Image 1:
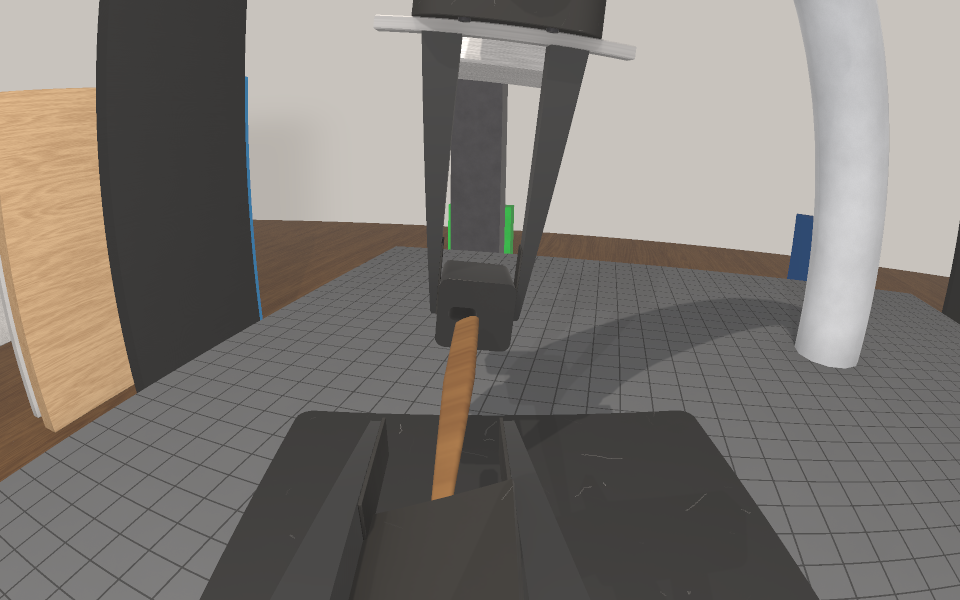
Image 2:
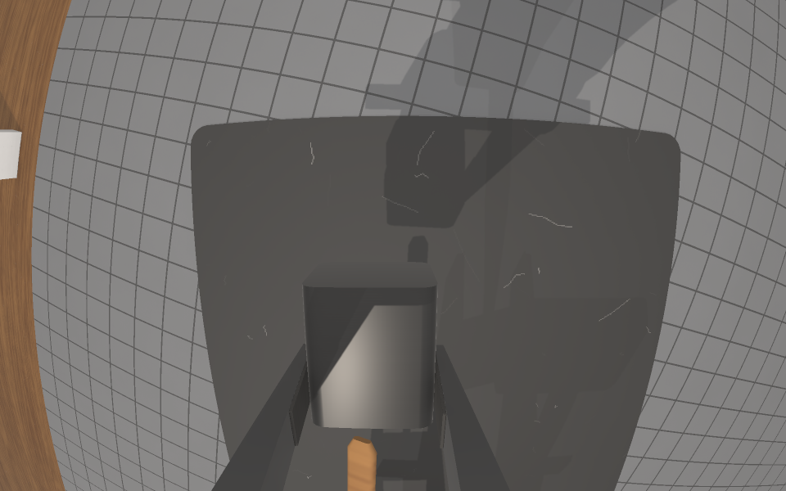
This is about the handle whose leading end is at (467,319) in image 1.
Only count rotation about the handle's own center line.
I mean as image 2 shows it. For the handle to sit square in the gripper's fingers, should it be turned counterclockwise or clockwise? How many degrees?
Counterclockwise, 20.3 degrees
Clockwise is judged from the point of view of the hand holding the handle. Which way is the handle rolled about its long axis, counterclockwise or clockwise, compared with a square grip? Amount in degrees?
Counterclockwise, 20.3 degrees
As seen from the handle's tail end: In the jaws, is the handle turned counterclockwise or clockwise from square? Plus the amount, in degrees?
Counterclockwise, 20.3 degrees
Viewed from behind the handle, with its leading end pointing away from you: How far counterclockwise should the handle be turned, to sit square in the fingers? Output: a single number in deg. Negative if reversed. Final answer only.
-20.3
